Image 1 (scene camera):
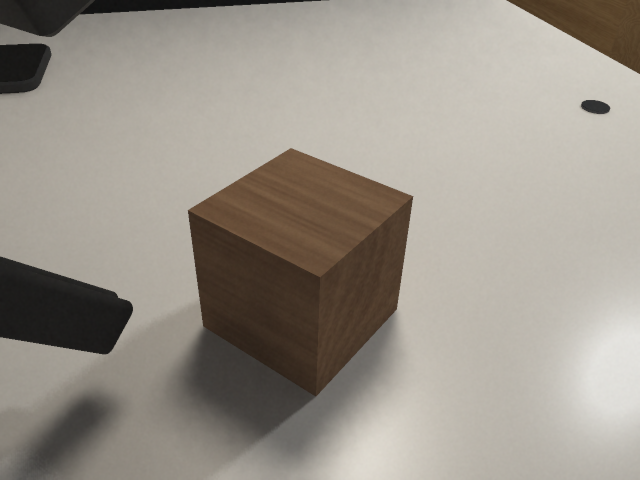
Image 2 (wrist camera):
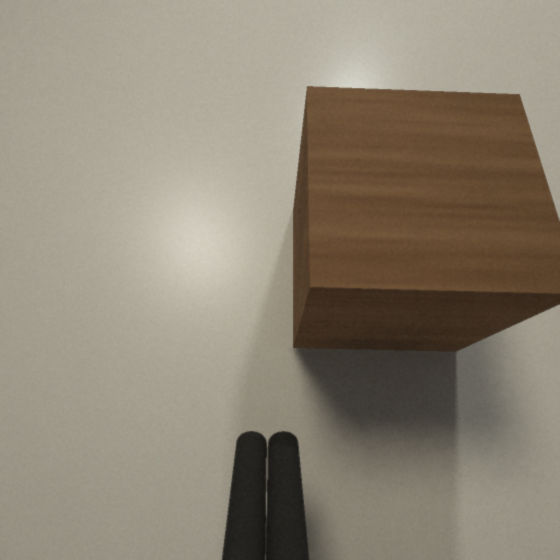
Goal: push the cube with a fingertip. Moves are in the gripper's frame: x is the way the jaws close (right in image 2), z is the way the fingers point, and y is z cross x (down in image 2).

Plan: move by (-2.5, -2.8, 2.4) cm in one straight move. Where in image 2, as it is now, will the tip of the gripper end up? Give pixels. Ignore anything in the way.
(179, 315)

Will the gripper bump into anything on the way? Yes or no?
No
